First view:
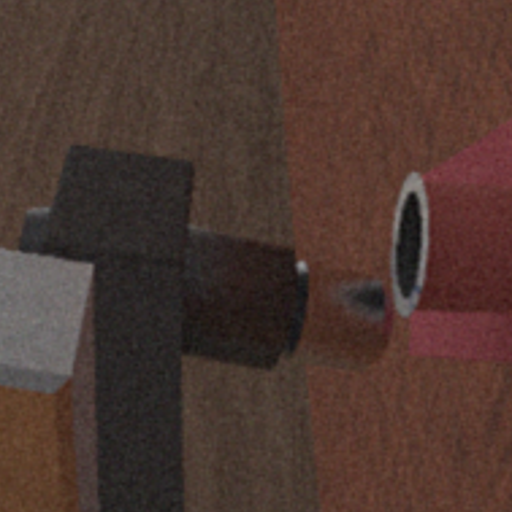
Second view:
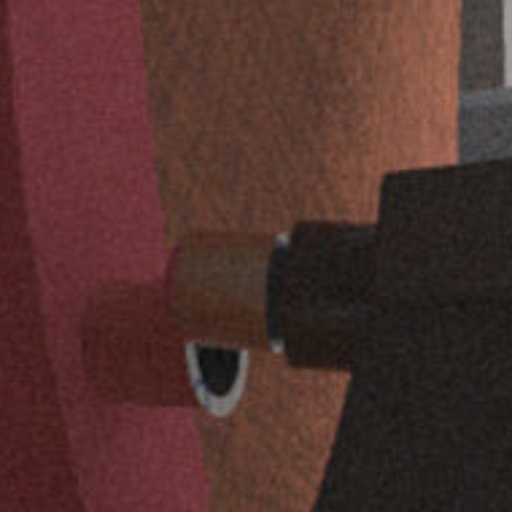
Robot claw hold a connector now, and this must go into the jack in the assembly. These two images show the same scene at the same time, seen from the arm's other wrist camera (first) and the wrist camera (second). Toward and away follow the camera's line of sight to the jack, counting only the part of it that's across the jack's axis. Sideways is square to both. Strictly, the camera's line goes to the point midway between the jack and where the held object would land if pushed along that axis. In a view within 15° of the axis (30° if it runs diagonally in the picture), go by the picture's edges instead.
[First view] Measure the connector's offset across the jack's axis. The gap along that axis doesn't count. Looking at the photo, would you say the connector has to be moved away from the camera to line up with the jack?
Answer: No

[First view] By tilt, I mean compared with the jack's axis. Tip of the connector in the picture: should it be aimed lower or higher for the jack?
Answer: higher

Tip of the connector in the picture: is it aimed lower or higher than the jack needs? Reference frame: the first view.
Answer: lower

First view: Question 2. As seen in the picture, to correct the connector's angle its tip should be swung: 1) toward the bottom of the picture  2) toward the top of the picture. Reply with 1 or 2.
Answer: 2

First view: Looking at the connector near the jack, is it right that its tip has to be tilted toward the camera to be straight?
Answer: Yes

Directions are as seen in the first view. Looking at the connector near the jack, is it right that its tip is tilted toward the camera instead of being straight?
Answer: No

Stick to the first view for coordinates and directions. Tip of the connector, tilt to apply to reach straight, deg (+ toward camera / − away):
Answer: 7°

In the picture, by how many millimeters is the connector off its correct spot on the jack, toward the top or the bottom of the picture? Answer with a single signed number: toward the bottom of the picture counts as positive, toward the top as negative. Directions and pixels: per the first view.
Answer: +11 mm

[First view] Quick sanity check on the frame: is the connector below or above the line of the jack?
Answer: Below
